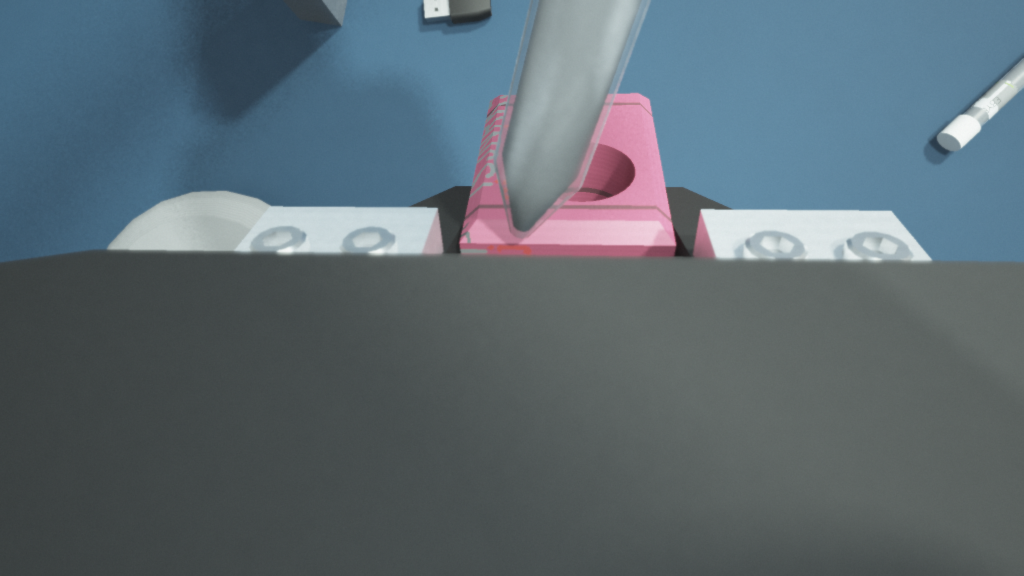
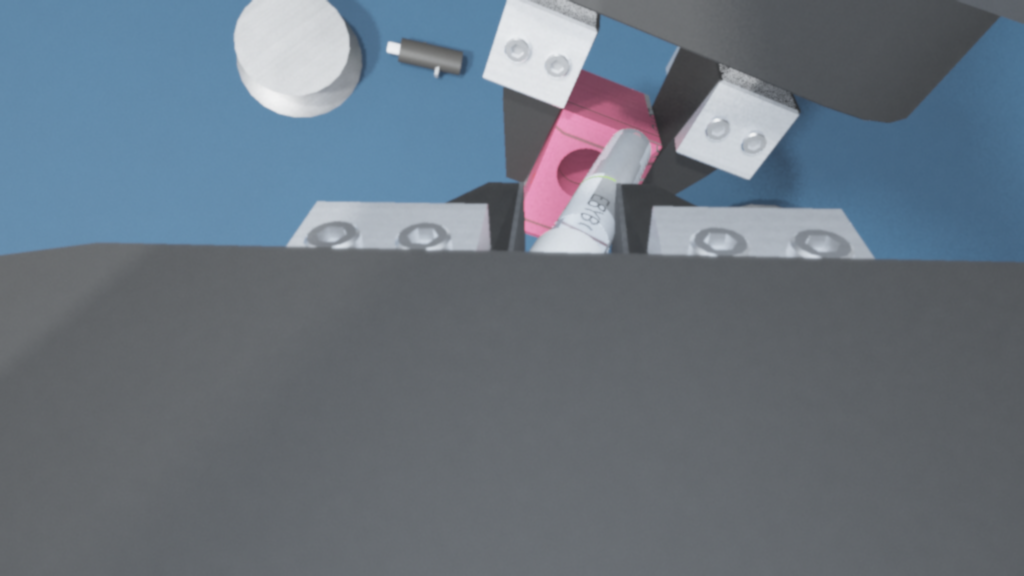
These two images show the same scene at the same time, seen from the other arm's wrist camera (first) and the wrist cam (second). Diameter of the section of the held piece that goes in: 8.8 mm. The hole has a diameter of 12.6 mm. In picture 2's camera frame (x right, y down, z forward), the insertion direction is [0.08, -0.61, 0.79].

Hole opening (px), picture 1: (581, 169)
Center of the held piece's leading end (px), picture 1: (519, 231)
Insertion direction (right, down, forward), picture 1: [0.05, 0.72, 0.70]
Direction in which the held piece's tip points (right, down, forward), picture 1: [-0.22, 0.69, 0.69]
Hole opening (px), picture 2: (584, 174)
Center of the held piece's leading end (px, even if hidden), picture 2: (635, 137)
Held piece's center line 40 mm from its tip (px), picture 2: (592, 216)
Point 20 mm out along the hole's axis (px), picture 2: (585, 221)
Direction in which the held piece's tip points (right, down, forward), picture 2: [0.33, -0.51, 0.79]
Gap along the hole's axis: 0.4 mm
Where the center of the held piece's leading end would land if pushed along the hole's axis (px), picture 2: (635, 136)
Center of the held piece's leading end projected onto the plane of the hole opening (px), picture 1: (520, 235)

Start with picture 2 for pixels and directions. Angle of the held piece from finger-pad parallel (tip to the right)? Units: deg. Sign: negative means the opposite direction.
14

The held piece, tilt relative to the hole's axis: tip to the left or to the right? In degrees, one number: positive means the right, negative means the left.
14

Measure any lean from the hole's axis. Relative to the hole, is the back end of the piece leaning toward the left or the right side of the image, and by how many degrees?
Toward the left side, 14 degrees

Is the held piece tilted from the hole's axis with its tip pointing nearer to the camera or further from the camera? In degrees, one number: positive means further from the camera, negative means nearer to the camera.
7

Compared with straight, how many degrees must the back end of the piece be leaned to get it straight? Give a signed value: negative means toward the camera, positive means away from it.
+7°

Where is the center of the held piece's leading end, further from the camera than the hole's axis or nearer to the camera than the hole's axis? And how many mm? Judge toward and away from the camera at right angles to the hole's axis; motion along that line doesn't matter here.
Nearer, 7.3 mm

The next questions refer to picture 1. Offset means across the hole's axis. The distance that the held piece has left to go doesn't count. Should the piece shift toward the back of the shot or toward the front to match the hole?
Toward the back

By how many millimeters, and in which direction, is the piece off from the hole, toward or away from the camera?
12.0 mm toward the camera
